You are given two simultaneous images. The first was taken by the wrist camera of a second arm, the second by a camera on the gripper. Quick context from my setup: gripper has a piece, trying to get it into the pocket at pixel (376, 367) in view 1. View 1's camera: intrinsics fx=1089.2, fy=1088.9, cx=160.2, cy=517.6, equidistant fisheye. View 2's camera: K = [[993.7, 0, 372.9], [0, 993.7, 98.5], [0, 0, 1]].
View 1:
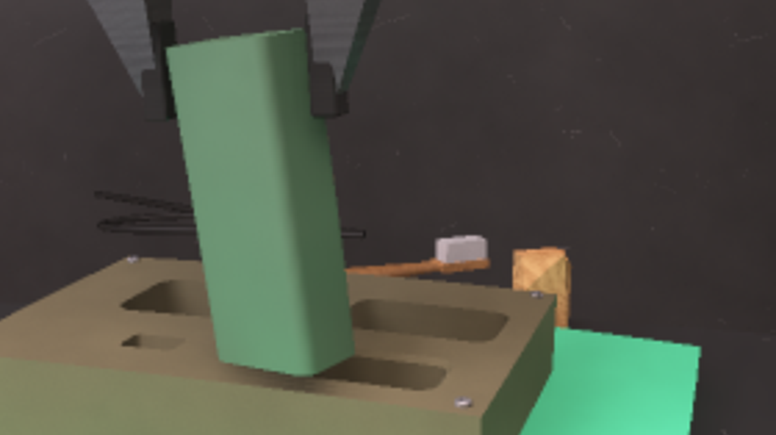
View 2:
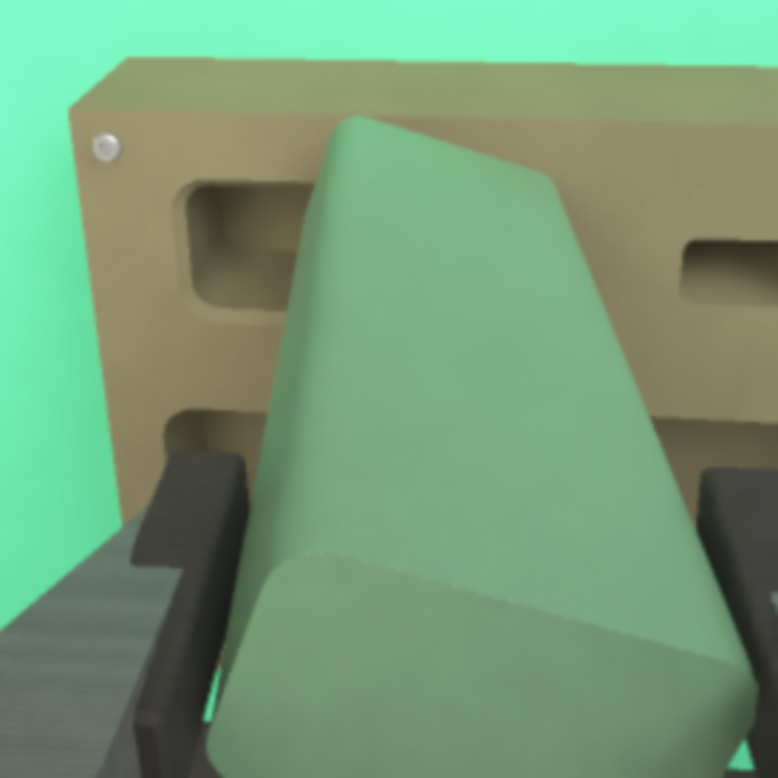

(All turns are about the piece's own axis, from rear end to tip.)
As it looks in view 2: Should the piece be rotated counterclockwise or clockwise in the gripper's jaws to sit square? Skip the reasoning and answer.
counterclockwise
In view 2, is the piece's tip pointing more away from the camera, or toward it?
away
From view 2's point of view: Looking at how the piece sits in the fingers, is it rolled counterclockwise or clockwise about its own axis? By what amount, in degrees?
20.1° clockwise
